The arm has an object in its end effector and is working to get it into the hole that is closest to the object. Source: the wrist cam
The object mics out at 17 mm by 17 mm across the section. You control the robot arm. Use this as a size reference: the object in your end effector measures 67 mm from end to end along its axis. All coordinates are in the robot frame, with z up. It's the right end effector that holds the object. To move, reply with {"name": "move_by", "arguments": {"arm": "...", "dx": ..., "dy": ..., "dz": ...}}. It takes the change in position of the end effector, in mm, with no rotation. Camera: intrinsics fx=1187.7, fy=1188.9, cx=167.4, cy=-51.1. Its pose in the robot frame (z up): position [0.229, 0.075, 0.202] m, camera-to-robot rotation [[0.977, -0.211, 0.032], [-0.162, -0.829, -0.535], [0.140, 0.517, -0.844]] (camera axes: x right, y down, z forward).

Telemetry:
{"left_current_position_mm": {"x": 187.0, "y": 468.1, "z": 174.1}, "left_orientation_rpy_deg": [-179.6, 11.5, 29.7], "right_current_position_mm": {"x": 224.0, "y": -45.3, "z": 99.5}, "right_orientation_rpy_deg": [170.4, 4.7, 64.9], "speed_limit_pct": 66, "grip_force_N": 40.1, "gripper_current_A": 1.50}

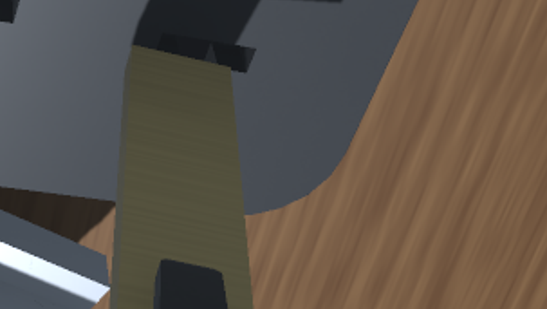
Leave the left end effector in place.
{"name": "move_by", "arguments": {"arm": "left", "dx": 0.0, "dy": 0.0, "dz": 0.0}}

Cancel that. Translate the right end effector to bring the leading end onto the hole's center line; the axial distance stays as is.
{"name": "move_by", "arguments": {"arm": "right", "dx": 5.2, "dy": -2.0, "dz": 0.0}}
